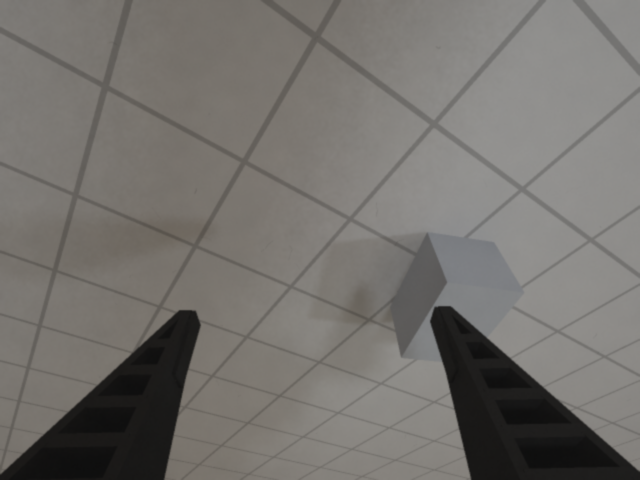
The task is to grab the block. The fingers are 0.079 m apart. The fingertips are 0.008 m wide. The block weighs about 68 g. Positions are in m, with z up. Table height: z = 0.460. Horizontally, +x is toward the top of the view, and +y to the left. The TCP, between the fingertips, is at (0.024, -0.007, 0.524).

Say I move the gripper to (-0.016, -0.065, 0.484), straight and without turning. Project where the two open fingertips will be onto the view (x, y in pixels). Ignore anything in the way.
(352, 304) and (511, 301)

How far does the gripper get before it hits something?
About 0.060 m

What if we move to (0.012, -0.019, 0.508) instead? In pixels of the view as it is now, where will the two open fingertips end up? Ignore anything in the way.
(246, 306) and (446, 303)

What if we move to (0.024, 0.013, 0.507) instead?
(156, 282) and (368, 279)

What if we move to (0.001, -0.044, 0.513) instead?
(309, 332) and (504, 329)

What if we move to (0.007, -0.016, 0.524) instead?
(233, 346) and (446, 342)
